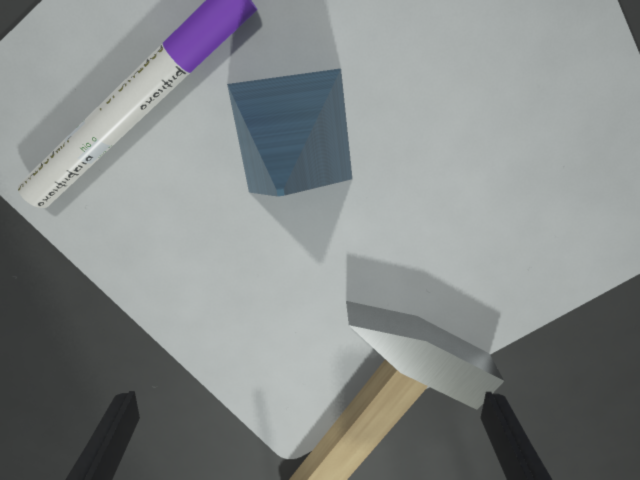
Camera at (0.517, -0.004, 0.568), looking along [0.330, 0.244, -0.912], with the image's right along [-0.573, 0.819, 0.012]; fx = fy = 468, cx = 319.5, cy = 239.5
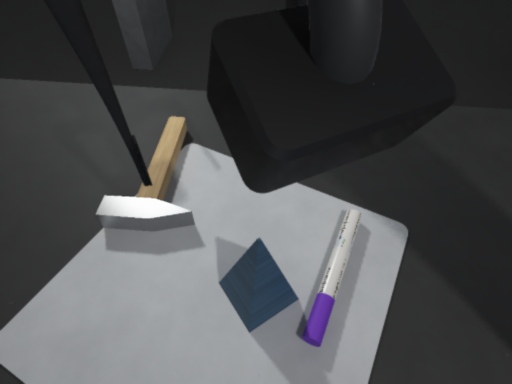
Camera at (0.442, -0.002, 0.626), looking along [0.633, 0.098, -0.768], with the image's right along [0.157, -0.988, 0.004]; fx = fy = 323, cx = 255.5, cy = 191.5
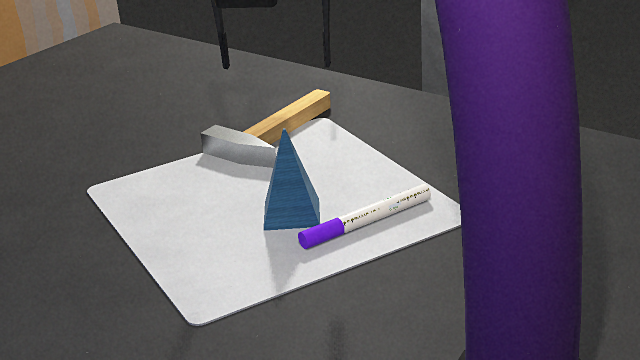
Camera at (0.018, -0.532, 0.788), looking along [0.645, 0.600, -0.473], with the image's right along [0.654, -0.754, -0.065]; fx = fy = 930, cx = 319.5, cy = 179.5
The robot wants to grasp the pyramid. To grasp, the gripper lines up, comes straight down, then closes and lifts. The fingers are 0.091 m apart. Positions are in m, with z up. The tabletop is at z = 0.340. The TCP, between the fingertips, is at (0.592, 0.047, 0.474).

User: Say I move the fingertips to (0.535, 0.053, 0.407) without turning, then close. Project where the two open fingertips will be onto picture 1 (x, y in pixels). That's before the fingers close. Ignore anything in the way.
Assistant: (291, 173) and (544, 176)

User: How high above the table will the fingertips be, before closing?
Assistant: 0.067 m

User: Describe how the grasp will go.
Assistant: A finger hits the pyramid on the way in.

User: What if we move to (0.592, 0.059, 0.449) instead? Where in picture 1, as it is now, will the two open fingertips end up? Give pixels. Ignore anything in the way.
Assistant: (199, 363) and (484, 364)

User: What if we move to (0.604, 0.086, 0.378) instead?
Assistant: (271, 309) and (460, 310)

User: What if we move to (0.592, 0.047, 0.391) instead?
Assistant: (204, 261) and (418, 262)

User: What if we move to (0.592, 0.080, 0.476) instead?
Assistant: (246, 462) and (573, 462)

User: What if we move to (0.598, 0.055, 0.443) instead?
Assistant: (184, 359) and (458, 360)
